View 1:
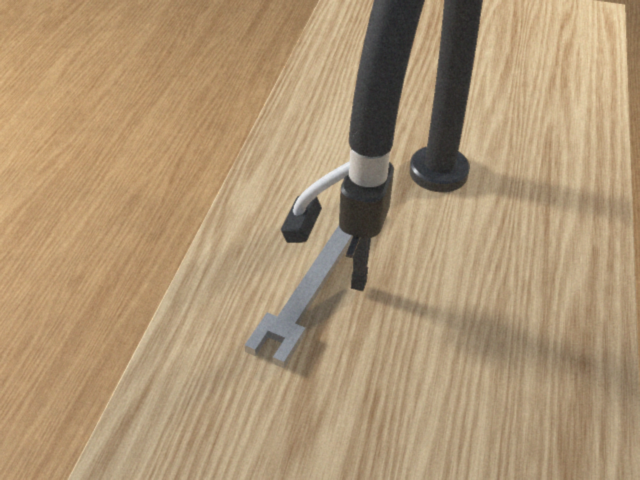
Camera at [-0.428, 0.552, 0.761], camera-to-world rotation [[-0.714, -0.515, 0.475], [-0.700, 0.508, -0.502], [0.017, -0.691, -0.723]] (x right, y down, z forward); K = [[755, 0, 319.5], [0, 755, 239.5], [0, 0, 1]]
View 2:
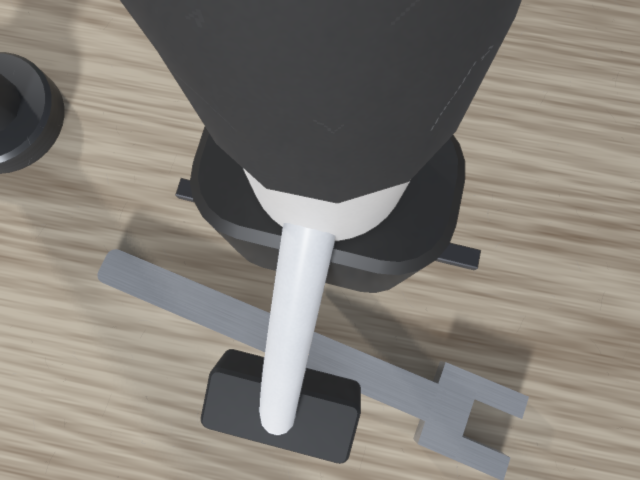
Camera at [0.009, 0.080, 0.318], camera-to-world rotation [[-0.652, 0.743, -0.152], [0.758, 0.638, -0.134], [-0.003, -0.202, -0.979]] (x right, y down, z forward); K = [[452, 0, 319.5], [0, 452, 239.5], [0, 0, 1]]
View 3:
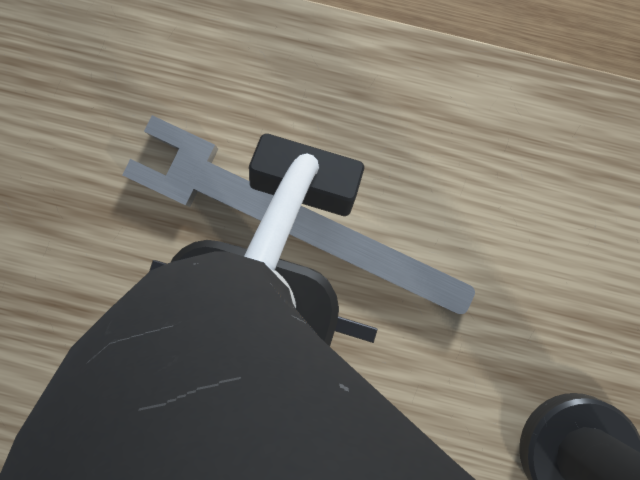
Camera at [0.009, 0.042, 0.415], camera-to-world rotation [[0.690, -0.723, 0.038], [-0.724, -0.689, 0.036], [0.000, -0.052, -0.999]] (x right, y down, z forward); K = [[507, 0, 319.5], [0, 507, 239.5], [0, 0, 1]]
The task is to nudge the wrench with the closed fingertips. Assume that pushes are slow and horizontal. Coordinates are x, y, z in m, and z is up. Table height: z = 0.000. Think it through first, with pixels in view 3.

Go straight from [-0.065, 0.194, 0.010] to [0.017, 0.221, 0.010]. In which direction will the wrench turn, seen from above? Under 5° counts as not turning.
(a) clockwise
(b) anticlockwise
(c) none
Center of mass: [287, 216]
Path: [119, 203] to [167, 107]
Looking along the push, its line passes 0.127 m left of the center of mass.
Pushing on the left turns it clockwise.
Answer: a
